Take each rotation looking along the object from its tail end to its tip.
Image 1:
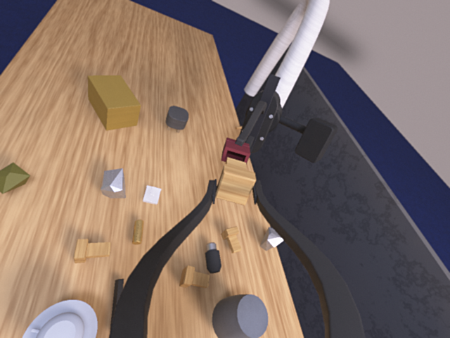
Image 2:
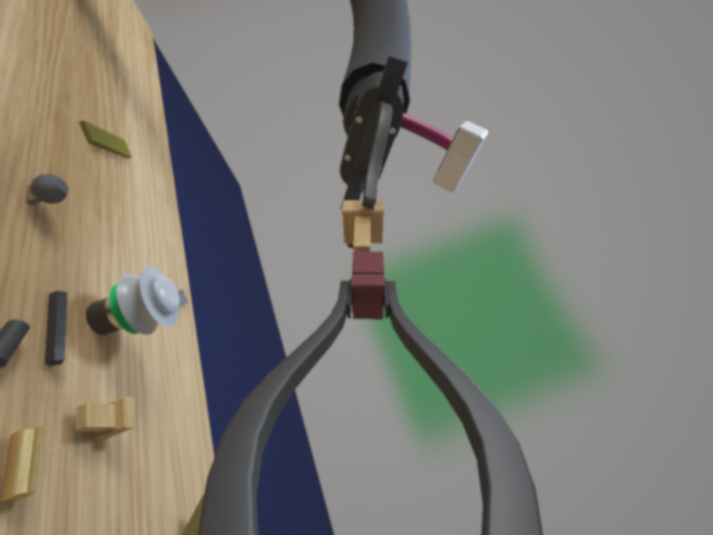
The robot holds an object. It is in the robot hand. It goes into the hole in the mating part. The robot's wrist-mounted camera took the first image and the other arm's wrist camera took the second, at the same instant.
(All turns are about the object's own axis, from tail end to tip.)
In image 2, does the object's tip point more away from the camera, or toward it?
Toward

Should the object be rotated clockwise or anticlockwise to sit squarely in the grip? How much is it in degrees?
Anticlockwise, 18 deg

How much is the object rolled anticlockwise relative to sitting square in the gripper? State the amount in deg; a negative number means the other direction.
-18
